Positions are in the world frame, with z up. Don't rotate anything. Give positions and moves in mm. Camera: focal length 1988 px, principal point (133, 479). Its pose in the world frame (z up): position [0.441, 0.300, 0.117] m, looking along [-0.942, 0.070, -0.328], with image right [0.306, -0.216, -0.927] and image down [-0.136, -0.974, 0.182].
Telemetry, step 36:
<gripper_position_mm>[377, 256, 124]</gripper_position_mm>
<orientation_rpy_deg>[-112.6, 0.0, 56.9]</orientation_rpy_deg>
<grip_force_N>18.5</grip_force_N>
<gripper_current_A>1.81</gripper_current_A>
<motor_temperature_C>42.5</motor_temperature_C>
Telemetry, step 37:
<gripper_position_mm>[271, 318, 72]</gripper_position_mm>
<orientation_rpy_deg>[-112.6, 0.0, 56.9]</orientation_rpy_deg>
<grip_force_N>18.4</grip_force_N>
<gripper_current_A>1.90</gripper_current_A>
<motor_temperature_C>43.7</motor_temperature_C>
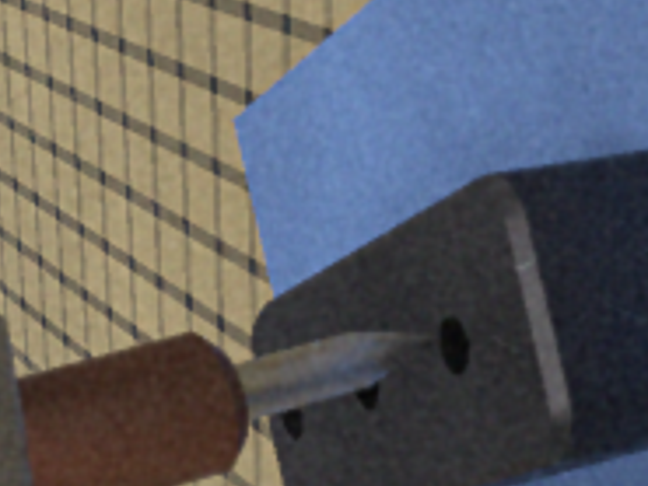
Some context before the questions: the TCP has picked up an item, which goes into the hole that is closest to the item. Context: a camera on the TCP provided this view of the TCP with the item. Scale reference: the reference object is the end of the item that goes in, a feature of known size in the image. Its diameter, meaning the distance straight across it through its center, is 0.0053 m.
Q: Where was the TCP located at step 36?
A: [377, 256, 124]
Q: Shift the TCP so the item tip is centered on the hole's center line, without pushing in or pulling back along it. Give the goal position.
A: [270, 317, 72]
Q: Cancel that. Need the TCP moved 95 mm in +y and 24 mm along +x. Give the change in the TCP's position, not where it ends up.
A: [24, 95, 0]
